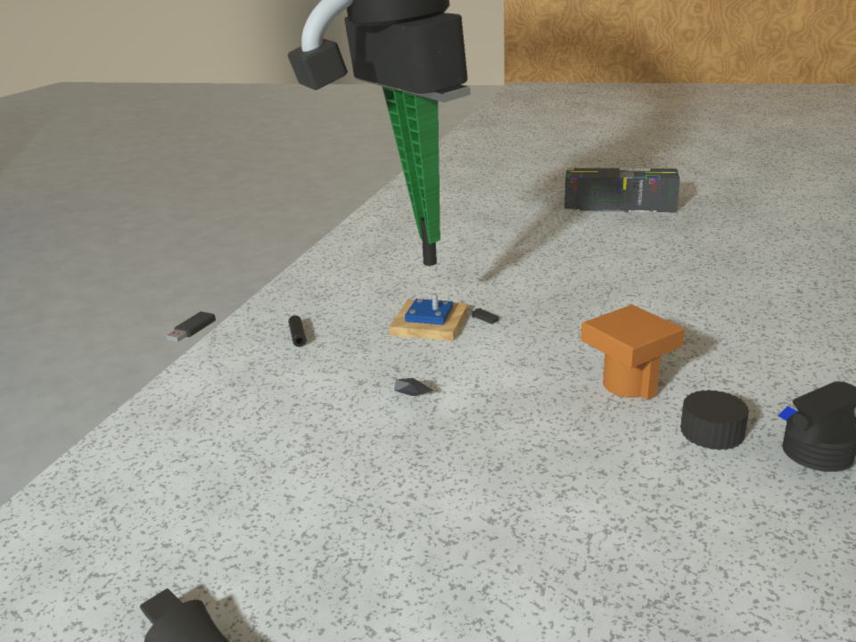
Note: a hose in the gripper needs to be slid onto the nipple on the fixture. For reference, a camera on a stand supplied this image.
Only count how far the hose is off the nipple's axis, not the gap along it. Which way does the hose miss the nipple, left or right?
left

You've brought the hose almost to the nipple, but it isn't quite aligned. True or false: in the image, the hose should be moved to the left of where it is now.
False
